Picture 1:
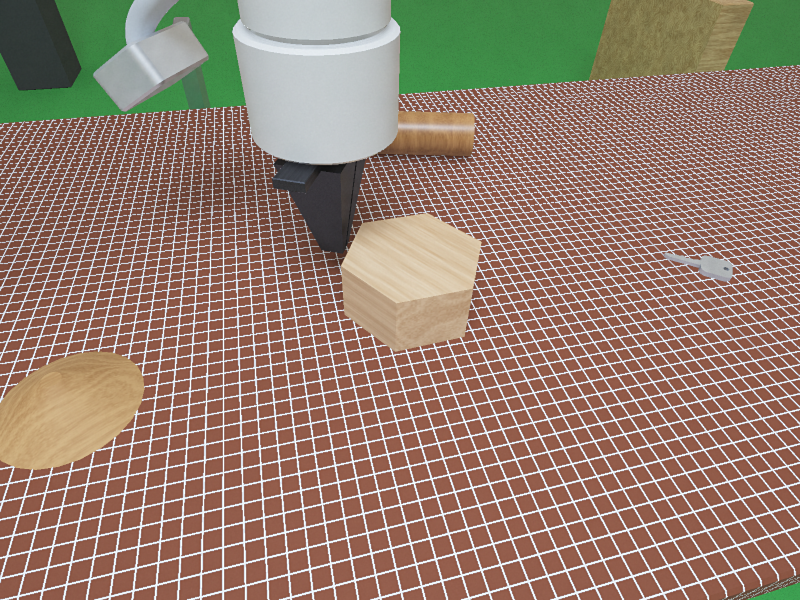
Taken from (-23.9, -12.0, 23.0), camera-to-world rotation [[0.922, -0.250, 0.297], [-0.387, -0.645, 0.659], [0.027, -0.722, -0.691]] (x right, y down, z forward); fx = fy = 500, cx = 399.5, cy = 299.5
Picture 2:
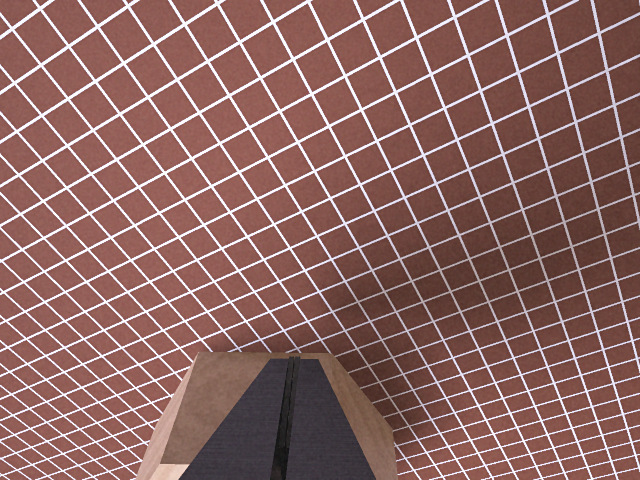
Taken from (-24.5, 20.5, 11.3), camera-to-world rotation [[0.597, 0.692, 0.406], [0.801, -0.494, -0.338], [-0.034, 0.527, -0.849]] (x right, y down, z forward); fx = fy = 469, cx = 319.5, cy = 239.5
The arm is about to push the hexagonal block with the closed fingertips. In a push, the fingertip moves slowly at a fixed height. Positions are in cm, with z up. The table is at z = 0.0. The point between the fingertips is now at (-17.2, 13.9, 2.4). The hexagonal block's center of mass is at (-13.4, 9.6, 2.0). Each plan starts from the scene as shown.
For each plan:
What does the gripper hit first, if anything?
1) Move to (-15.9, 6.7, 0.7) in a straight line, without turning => The hexagonal block
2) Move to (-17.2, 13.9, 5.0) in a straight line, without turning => Nothing
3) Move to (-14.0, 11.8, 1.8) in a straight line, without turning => The hexagonal block
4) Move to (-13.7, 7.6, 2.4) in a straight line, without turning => The hexagonal block
